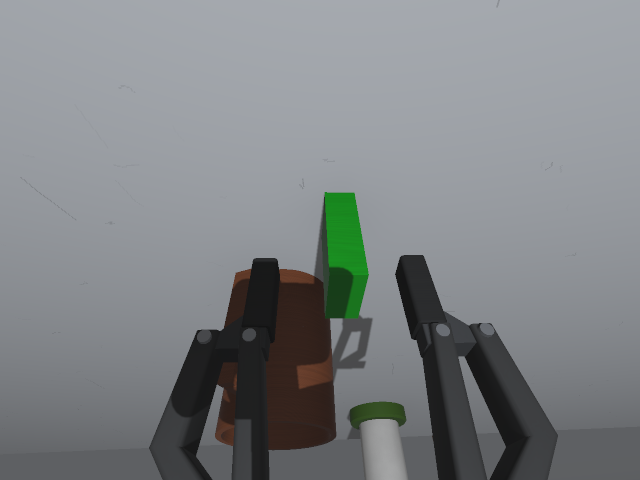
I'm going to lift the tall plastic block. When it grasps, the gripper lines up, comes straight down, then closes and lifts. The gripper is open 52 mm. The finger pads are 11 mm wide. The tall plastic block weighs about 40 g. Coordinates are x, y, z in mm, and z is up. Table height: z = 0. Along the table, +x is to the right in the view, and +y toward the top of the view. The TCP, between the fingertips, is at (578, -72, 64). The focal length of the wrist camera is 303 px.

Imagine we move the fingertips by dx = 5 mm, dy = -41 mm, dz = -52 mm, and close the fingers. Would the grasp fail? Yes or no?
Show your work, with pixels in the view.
Open fingertips: (298, 246) and (377, 244)
Their height above the table: 12 mm
Way in: clear.
The fingers overlap it by 51 mm from their tips.
Width at the pads: 18 mm
Once gripped, the pads press on it head-on.
Weight: about 40 g
Center of mass: (340, 252), 16 mm horizontally from the middle of where it's gripped
The pads can hold that.
Answer: No
